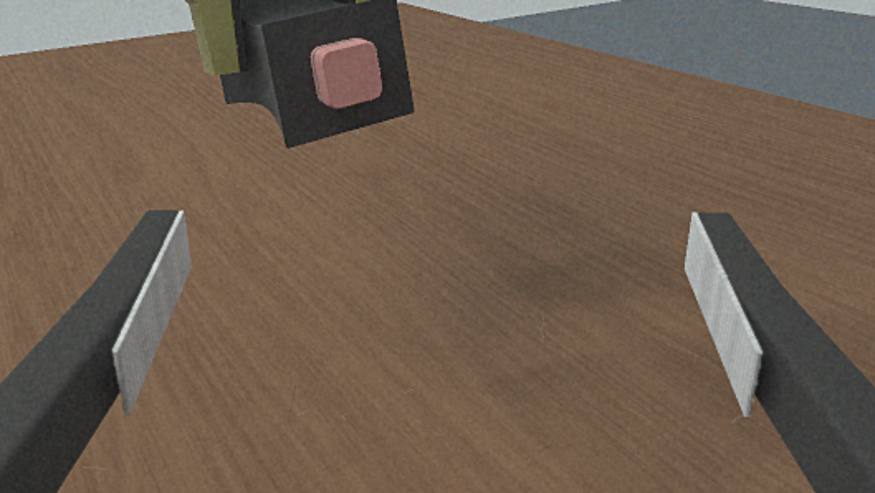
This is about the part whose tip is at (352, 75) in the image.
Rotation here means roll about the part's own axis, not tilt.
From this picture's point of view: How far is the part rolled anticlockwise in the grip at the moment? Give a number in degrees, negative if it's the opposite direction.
5
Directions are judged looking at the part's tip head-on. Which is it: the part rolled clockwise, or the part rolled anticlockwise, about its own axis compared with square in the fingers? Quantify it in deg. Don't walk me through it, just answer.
5 deg anticlockwise
